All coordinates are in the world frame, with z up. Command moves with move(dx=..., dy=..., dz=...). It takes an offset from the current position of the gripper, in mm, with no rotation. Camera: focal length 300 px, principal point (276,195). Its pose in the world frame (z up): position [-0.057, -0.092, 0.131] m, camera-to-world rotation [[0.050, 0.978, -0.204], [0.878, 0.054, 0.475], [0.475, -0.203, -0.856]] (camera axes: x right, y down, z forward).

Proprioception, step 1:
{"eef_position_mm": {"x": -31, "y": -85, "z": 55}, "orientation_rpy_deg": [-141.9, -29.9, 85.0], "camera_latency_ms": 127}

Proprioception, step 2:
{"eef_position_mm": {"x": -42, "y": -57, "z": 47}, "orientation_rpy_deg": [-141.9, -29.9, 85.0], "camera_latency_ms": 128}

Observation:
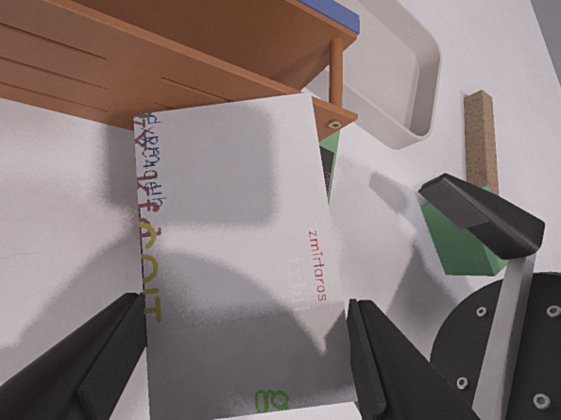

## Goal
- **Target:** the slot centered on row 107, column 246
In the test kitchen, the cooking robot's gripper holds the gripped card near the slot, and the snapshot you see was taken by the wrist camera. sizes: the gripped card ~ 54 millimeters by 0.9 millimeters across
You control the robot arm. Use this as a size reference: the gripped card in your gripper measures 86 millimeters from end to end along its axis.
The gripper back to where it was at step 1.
move(dx=11, dy=-28, dz=8)
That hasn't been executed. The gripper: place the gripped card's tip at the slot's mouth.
move(dx=-4, dy=10, dz=-6)
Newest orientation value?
[-141.9, -29.9, 85.0]
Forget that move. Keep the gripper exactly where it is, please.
move(dx=0, dy=0, dz=0)
